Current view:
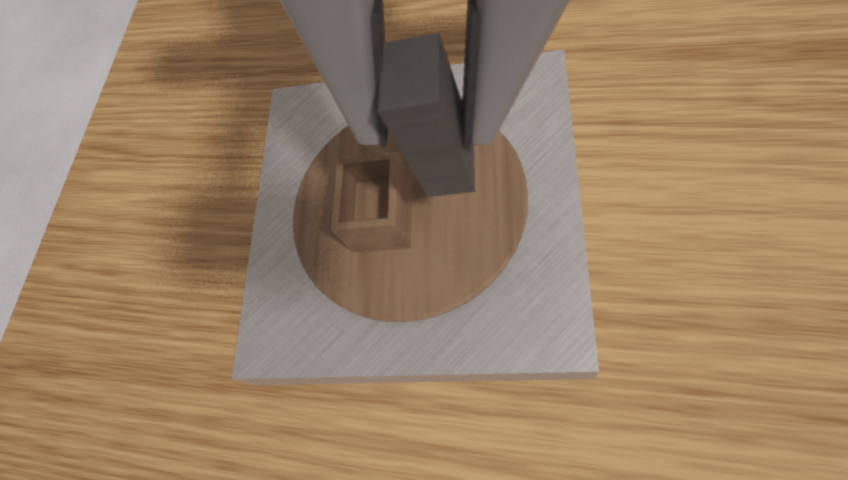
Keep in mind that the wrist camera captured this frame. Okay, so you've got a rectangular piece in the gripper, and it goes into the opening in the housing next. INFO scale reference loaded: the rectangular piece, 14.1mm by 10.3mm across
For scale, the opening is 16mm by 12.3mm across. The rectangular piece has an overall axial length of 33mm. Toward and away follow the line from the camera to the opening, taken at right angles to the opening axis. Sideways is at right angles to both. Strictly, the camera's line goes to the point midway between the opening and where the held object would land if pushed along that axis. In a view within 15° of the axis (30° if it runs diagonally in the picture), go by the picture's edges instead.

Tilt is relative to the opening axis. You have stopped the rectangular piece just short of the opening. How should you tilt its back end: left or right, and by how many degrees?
Right, 3°
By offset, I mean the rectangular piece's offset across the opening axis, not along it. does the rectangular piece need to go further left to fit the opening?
yes
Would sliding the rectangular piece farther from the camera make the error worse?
No
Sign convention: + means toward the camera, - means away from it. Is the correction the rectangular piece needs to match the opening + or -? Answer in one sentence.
The correction is -.
